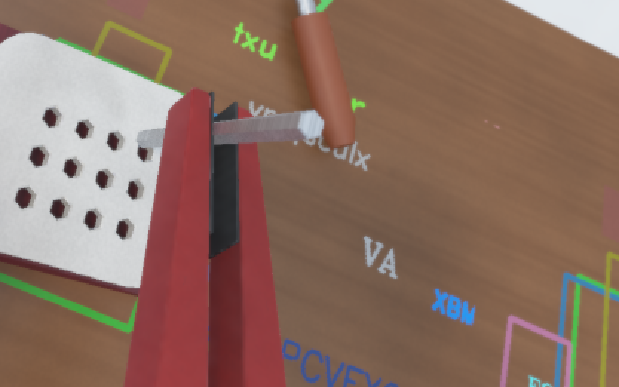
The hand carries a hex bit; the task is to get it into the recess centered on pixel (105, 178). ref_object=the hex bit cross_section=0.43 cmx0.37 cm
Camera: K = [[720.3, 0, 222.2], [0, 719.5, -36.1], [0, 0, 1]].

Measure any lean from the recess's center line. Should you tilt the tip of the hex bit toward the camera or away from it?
toward
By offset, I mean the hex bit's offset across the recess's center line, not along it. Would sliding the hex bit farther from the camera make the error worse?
Yes
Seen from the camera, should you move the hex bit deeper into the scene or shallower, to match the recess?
Shallower
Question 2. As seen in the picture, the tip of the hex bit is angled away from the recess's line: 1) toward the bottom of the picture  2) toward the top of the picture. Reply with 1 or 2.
2
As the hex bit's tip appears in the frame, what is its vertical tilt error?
Tip tilted up
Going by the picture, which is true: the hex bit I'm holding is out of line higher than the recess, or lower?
higher
